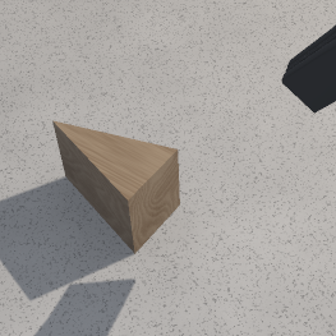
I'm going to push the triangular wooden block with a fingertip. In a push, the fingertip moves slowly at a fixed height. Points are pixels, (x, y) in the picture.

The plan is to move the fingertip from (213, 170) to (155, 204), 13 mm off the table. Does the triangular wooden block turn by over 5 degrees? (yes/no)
yes
